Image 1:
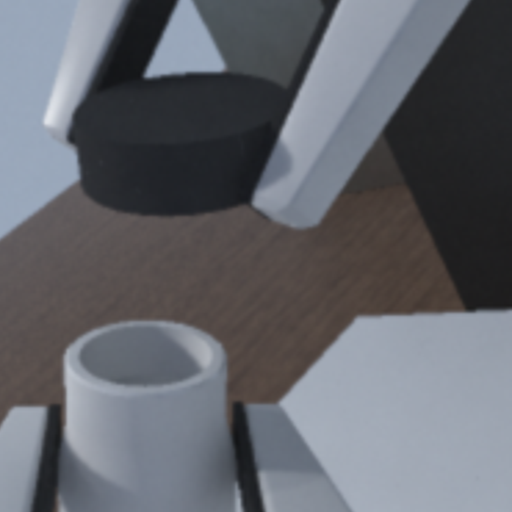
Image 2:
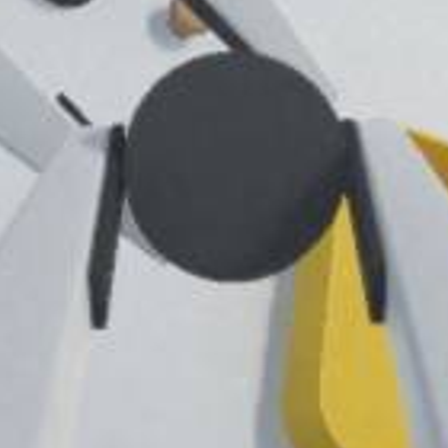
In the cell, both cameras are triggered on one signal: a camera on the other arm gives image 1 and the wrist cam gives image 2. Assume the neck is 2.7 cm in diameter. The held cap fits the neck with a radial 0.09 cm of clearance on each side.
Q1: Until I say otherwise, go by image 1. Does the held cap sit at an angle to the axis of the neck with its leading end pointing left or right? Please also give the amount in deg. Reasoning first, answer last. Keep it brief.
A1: Leading end at (185, 173)
10 mm back along its center line: (180, 112)
If it were straight, that would be at (185, 110)
The difference has a component of 4.9 px left
At about 6.57 px/mm, that's 4.9 / 6.57 = 0.7 mm
Its back end leans asin(0.7 / 10) = 4° that way, so its leading end points right
Answer: 4° right
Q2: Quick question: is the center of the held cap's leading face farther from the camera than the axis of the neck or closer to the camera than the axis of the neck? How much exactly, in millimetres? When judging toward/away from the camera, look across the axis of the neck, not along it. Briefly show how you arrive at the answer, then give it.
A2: Leading end at (185, 173), neck at (145, 354)
Gap along the axis ≈ 30.1 mm
Pushed straight on, it lands at (184, 344)
Its miss has a component of 10.0 px farther from the camera
Scale that way ≈ 2.72 px/mm
Offset = 10.0 / 2.72 = 3.7 mm
Answer: 3.7 mm farther
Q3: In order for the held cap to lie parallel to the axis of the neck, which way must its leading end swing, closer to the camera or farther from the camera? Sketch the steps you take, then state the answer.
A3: Leading end at (185, 173)
10 mm back along its center line: (180, 112)
If it were straight, that would be at (185, 110)
The difference has a component of 1.3 px closer to the camera
At about 1.58 px/mm, that's 1.3 / 1.58 = 0.8 mm
Its back end leans asin(0.8 / 10) = 5° that way, so its leading end points farther from the camera
Answer: Closer
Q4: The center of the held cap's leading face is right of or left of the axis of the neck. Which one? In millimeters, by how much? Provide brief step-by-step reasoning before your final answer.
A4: Leading end at (185, 173), neck at (145, 354)
Gap along the axis ≈ 30.1 mm
Pushed straight on, it lands at (184, 344)
Its miss has a component of 39.7 px right
Scale that way ≈ 5.98 px/mm
Offset = 39.7 / 5.98 = 6.6 mm
Answer: 6.6 mm right
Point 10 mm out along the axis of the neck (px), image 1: (144, 299)
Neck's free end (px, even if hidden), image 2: (233, 144)
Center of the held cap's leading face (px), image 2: (231, 173)
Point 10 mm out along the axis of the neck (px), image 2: (237, 139)
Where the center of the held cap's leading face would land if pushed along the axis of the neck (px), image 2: (221, 185)
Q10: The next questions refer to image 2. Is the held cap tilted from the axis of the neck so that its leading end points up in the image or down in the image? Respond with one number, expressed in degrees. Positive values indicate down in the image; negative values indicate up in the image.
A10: 6
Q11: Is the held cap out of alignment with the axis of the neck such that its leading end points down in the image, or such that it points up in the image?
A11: Down
